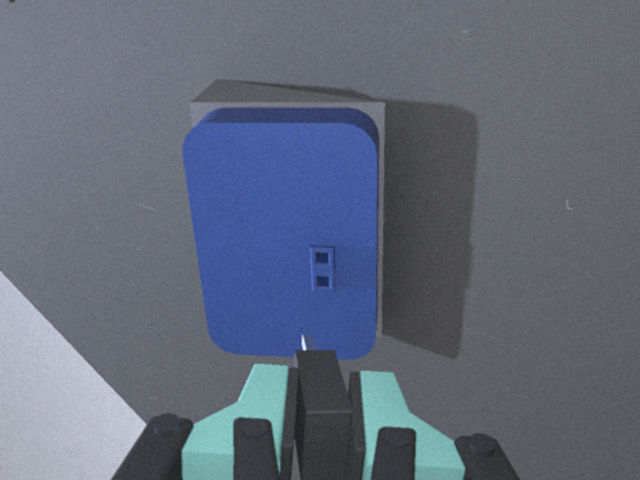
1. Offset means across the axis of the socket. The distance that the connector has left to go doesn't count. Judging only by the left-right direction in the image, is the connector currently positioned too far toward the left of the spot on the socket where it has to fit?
No
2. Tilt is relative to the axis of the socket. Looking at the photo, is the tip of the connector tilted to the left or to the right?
To the left.
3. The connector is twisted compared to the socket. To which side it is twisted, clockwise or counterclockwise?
Clockwise
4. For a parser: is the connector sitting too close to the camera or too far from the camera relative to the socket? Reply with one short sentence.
It is too far from the camera.
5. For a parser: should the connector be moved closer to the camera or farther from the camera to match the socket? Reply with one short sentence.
It should be moved closer to the camera.
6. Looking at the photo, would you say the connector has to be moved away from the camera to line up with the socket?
No
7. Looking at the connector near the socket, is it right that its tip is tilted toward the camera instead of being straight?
No
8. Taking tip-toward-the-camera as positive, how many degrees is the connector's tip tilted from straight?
-11 degrees
